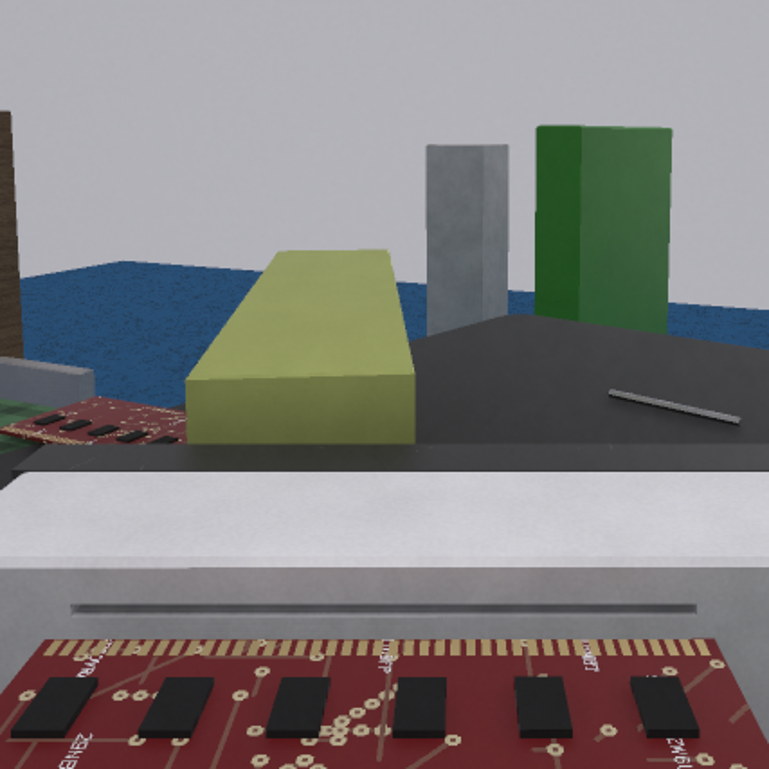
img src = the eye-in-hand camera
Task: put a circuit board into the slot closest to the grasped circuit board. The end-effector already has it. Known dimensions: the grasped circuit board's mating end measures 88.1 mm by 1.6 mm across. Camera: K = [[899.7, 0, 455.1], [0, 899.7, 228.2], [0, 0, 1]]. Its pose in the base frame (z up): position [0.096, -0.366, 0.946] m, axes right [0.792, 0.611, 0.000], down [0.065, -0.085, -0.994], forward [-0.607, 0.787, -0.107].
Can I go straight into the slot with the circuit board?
Yes. It's lined up and straight, so push it straight in.
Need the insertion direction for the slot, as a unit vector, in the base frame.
[-0.61, 0.79, 0.00]
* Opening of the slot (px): (384, 610)
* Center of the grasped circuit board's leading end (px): (380, 644)
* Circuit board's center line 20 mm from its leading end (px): (365, 747)
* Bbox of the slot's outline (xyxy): [83, 604, 684, 617]
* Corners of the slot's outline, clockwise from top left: (83, 604), (684, 604), (683, 617), (84, 617)
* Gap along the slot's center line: 8.4 mm
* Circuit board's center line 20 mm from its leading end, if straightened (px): (364, 746)
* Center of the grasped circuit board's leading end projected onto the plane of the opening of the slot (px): (384, 610)
